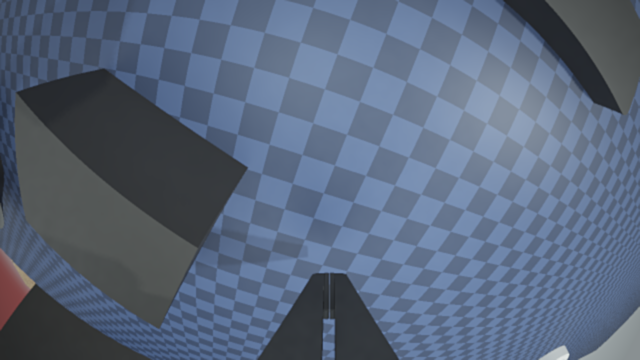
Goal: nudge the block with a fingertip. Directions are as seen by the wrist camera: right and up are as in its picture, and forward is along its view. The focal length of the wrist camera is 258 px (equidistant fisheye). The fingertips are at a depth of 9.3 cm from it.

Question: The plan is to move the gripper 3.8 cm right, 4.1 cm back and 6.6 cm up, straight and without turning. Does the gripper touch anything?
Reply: No.

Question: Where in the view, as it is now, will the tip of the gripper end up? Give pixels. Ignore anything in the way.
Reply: [483, 65]
